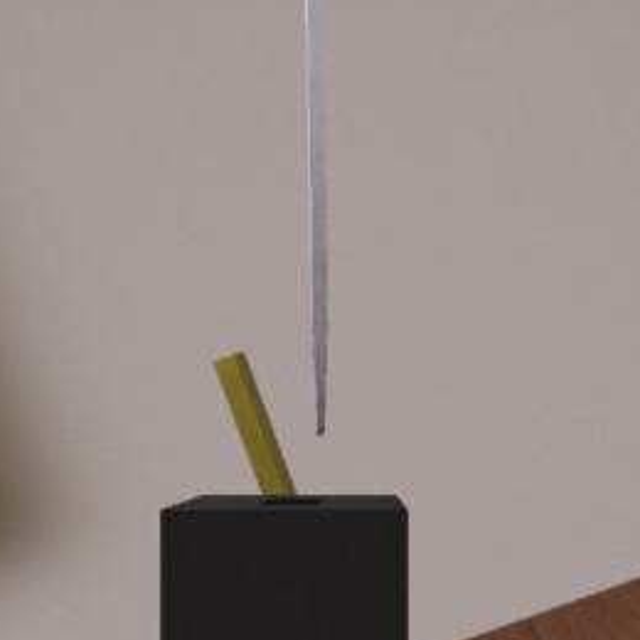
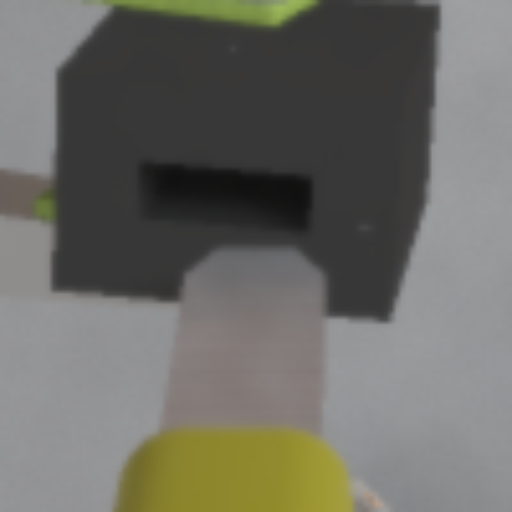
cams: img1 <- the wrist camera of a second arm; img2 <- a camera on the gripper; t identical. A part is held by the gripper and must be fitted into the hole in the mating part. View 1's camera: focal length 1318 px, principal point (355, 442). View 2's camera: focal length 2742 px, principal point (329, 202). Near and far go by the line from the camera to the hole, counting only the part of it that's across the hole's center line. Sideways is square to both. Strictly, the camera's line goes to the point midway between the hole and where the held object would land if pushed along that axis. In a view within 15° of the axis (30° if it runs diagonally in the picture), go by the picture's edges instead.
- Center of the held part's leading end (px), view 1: (320, 431)
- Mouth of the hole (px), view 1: (292, 501)
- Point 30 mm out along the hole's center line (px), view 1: (292, 153)
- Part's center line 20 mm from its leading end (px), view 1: (317, 213)
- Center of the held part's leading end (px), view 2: (257, 251)
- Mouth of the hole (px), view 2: (224, 197)
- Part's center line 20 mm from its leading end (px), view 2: (250, 334)
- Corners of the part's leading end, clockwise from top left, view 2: (219, 247), (295, 247), (295, 255), (219, 255)
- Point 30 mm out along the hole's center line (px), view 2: (157, 320)
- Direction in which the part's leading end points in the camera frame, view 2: [0.00, -0.28, 0.96]
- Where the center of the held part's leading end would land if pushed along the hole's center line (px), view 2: (268, 228)
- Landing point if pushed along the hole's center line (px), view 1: (320, 499)
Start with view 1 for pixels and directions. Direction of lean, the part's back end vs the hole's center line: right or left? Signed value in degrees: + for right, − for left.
-1
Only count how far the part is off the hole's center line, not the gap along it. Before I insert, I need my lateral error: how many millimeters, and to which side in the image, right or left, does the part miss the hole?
2.4 mm, right
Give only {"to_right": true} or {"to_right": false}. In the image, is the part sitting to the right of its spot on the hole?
{"to_right": true}
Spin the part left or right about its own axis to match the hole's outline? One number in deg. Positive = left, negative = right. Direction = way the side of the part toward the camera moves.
3
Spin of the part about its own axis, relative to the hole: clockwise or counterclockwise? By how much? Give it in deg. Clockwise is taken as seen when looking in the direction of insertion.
Counterclockwise, 3°
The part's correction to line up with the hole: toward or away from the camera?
Toward
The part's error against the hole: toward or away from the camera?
Away
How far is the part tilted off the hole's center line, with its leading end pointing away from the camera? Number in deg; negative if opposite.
-7
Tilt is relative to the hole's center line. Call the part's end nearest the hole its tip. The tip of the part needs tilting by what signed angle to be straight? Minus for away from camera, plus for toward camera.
-7°
